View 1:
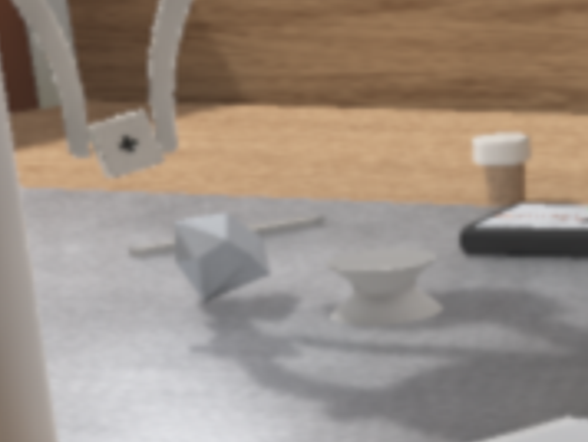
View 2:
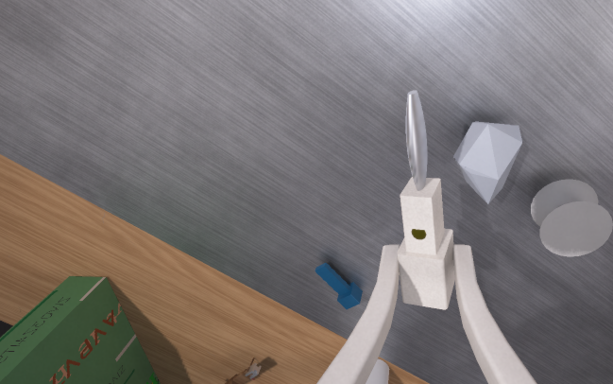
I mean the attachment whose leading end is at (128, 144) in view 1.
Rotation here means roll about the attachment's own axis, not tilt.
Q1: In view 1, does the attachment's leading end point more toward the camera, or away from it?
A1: Toward
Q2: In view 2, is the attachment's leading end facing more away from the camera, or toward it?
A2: Away
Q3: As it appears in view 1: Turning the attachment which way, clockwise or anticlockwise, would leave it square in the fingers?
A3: Clockwise
